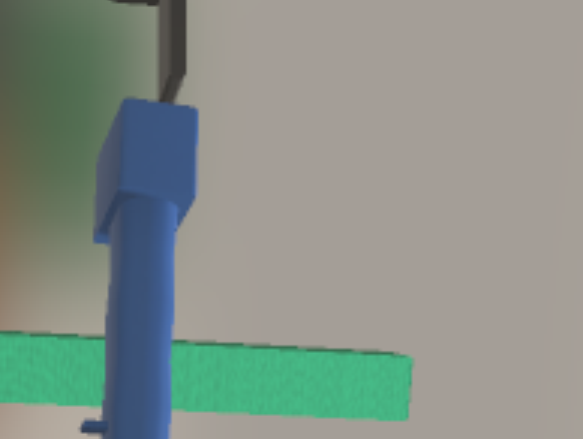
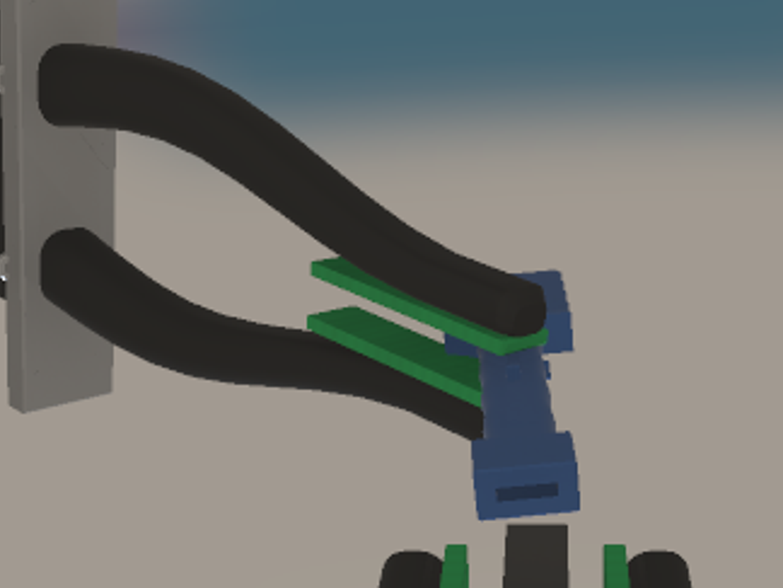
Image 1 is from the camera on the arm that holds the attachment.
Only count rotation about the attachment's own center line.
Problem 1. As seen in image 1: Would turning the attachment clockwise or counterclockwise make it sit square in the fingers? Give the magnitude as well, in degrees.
13 degrees counterclockwise
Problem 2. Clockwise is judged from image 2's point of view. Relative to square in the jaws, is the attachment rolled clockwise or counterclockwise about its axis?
counterclockwise
